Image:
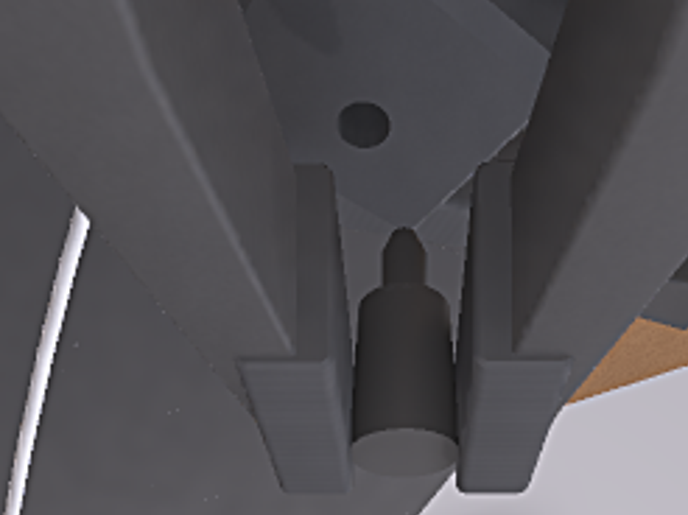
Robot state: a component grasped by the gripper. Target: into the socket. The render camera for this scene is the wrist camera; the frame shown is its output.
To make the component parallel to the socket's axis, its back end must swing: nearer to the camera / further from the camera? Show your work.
Tip at [403, 236]
30 mm back along its center line: [404, 450]
If it were straight, that would be at [404, 445]
The difference has a component of 5.0 px further from the camera
At about 3.54 px/mm, that's 5.0 / 3.54 = 1.4 mm
Its back end leans asin(1.4 / 30) = 3° that way, so its tip points nearer to the camera
So: nearer

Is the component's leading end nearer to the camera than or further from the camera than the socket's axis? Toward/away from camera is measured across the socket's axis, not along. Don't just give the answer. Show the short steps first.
Tip at [403, 236], socket at [363, 125]
Gap along the axis ≈ 12.1 mm
Pushed straight in, it lands at [403, 153]
Its miss has a component of 27.5 px further from the camera
Scale that way ≈ 6.18 px/mm
Offset = 27.5 / 6.18 = 4.4 mm
So: further

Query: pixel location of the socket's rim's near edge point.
[362, 101]

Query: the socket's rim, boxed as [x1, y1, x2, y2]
[336, 101, 390, 148]

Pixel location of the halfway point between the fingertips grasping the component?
[404, 420]
